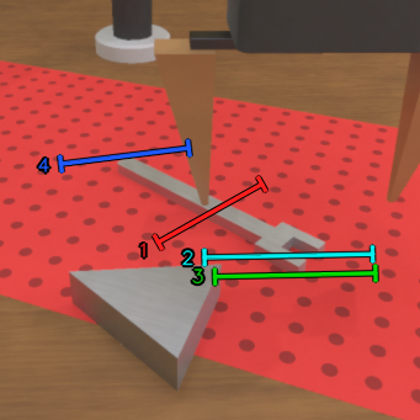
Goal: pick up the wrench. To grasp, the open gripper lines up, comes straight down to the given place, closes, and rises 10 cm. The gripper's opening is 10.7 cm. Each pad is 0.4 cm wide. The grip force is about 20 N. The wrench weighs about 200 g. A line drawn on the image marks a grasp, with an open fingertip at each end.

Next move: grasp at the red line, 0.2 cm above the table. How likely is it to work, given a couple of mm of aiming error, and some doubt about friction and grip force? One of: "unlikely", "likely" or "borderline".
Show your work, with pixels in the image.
Open fingertips: [158, 242] and [261, 184]
Way in: clear.
The fingers overlap it by 0.6 cm from their tips.
Width at the pads: 1.4 cm
Once gripped, the pads press on it about 5° from head-on.
Weight: about 200 g
Center of mass: [215, 210], 0.2 cm horizontally from the middle of where it's gripped
The pads can hold that.
Answer: likely
